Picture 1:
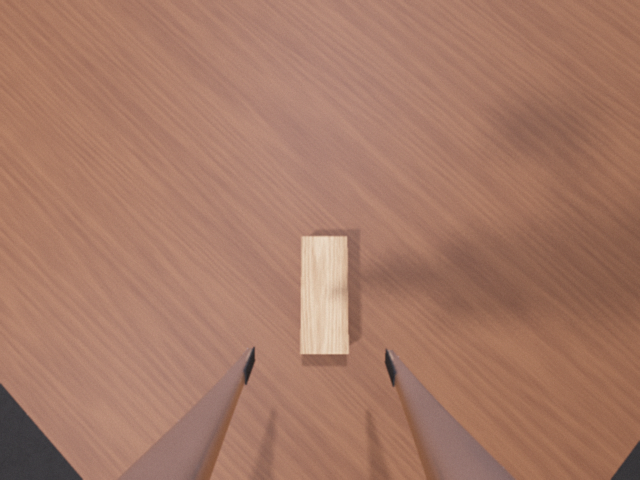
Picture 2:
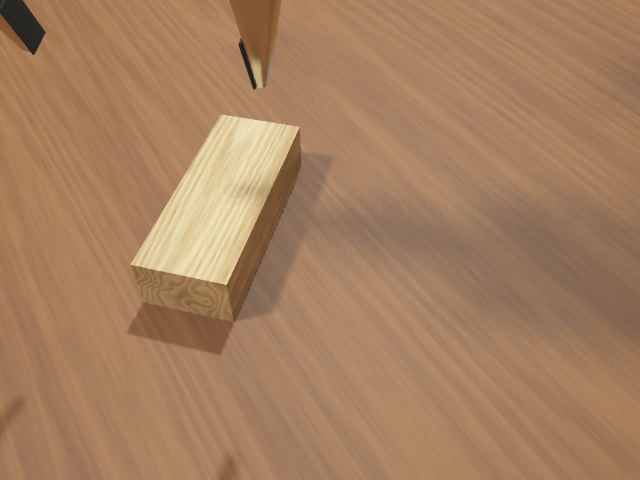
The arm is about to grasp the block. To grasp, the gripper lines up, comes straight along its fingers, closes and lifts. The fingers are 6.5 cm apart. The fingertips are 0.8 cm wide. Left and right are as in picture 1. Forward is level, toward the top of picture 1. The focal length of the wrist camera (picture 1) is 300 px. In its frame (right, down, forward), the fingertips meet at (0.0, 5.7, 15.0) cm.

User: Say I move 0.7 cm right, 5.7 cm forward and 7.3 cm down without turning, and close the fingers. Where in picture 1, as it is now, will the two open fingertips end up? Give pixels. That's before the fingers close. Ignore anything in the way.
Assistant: (286, 254) and (371, 255)

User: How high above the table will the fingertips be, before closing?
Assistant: 2.1 cm

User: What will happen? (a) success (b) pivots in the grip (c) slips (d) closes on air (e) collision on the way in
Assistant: a

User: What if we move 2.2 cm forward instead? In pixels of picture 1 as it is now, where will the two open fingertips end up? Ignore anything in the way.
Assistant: (256, 308) and (383, 310)

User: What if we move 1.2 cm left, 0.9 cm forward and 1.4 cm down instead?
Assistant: (240, 330) and (358, 331)

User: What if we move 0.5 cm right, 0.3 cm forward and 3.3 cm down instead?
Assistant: (274, 335) and (381, 336)

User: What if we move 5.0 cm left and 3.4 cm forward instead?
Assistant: (160, 284) and (286, 286)

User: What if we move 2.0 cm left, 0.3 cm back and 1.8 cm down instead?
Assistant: (225, 352) and (342, 353)

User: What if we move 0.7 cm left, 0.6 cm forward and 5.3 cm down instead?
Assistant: (261, 326) and (357, 327)

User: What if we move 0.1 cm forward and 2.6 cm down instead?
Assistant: (264, 340) and (375, 342)

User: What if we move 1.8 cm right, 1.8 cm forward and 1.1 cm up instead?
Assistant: (289, 320) and (427, 321)
